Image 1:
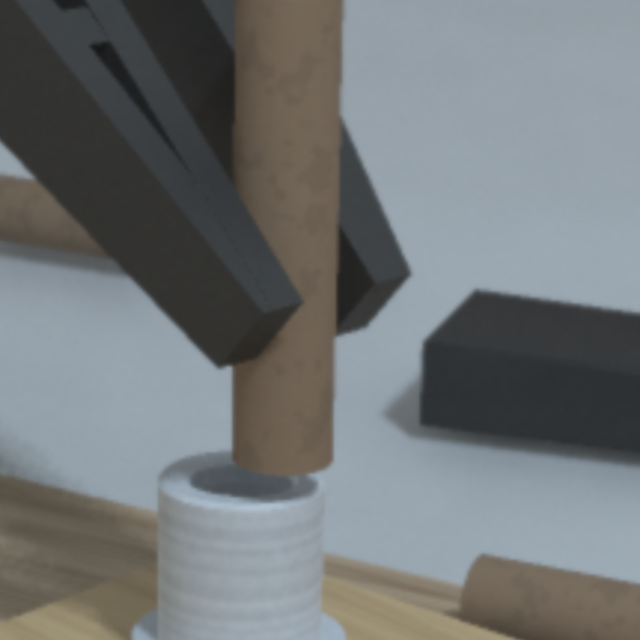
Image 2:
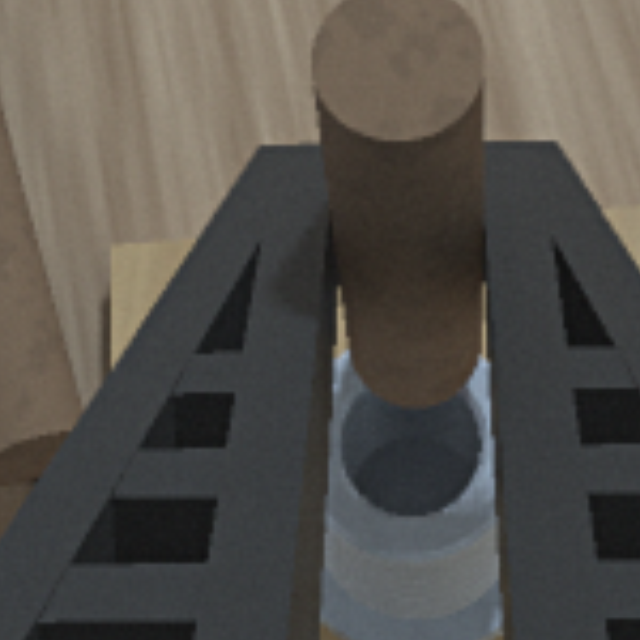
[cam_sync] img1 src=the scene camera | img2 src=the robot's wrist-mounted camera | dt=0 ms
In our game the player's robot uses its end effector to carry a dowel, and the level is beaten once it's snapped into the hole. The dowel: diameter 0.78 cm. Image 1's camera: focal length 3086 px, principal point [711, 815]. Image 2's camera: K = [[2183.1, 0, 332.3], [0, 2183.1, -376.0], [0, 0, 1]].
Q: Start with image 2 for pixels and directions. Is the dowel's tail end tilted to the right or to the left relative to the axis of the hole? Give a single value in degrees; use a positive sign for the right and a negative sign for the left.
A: 0
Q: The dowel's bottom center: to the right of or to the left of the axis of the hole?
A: Right
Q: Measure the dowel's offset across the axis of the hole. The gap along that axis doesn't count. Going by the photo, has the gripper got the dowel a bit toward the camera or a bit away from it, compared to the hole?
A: A bit away from the camera, 4.8 mm.
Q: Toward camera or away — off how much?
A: 4.8 mm away from the camera.
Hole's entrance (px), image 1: [241, 477]
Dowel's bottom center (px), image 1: [282, 458]
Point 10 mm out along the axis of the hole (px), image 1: [242, 355]
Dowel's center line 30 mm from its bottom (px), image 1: [288, 70]
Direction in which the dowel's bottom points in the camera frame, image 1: [-0.08, 0.90, 0.43]
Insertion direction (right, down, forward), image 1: [-0.08, 0.90, 0.43]
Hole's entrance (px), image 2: [410, 440]
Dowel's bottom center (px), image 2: [415, 339]
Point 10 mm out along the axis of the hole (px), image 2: [406, 383]
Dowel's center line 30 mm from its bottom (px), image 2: [401, 117]
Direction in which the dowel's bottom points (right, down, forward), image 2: [0.05, 0.61, 0.79]
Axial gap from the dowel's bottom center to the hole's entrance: 2.9 mm
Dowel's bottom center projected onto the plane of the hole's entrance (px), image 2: [416, 356]
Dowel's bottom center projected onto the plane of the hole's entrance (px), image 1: [281, 494]
